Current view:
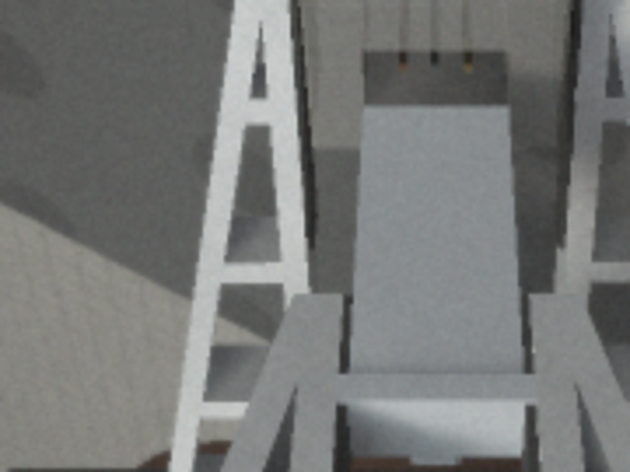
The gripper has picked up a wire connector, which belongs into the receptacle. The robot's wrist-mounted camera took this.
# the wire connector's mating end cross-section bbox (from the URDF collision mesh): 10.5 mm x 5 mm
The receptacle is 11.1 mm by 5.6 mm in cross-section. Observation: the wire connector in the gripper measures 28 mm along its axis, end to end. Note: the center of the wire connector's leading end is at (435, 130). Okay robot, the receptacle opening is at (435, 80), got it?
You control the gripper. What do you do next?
It's lined up and straight, so slide it straight in.
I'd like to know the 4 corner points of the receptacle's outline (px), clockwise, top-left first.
(361, 51), (509, 50), (506, 108), (364, 109)
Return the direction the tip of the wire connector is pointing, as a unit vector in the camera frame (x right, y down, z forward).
[0.03, -0.73, 0.69]
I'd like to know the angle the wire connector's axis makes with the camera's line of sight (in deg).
40
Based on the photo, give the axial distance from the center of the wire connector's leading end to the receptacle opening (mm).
6
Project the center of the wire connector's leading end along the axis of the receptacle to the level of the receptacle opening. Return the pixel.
(435, 80)
